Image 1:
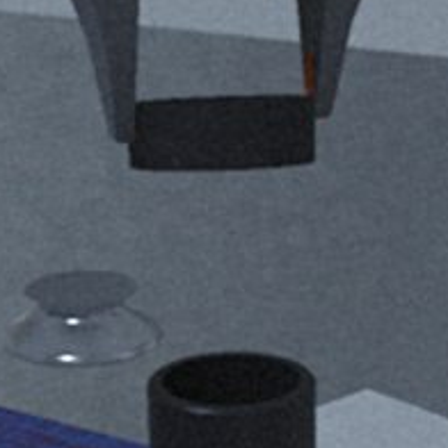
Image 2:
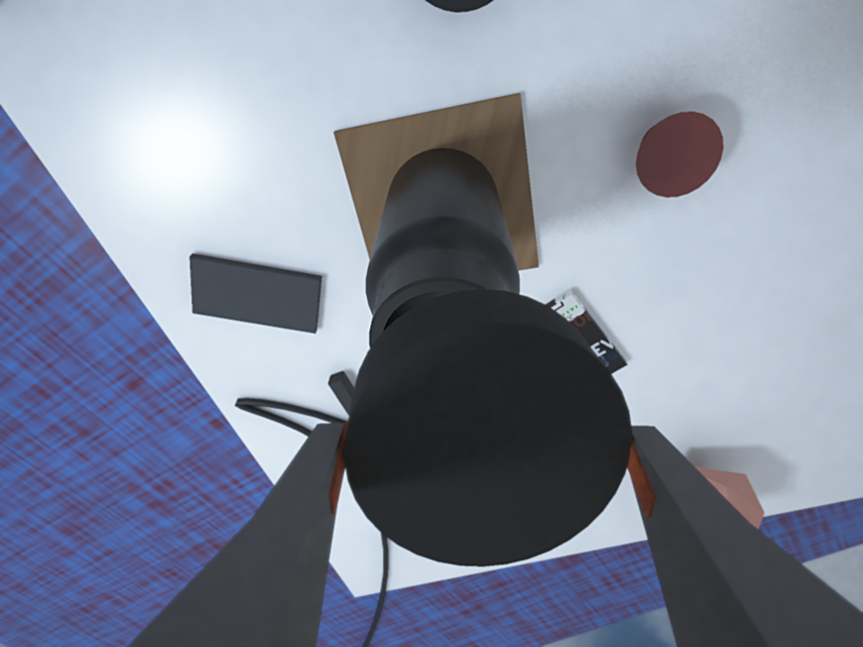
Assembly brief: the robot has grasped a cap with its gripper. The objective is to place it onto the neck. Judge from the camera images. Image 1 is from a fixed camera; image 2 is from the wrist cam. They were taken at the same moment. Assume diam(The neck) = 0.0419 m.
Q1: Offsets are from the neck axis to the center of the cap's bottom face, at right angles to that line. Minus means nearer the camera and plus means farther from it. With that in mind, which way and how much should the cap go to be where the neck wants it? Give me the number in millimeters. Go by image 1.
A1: -20 mm
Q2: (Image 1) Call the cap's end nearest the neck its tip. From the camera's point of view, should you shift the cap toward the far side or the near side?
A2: The near side
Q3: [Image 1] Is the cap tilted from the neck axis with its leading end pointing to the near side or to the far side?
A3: near side
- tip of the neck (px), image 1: (231, 379)
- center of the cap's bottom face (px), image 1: (222, 164)
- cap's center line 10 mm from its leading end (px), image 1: (221, 123)
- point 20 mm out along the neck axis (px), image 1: (229, 303)
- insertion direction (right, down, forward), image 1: [0.04, 0.92, 0.40]
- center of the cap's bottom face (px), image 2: (477, 406)
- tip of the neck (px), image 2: (442, 344)
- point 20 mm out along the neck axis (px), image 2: (442, 388)
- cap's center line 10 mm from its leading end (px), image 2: (484, 436)
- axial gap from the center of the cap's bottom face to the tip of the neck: 49 mm
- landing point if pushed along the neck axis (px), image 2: (467, 283)
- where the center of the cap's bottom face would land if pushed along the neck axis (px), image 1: (226, 351)
